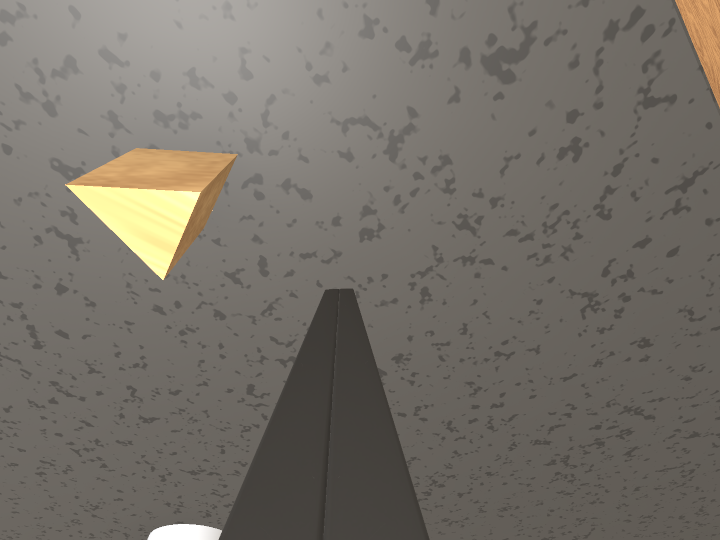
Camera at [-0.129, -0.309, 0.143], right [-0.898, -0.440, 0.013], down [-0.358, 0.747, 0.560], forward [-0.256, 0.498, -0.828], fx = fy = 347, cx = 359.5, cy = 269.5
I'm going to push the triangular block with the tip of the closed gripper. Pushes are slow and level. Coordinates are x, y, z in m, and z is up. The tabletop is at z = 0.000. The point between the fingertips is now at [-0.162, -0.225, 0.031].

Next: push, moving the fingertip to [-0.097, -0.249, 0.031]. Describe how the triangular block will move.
It slides, and turns counterclockwise by about 35° (seen from above).

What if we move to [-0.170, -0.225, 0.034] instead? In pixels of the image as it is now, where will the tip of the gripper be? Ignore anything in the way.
[358, 310]

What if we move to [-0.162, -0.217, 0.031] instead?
[332, 312]

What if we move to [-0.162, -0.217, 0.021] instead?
[333, 298]
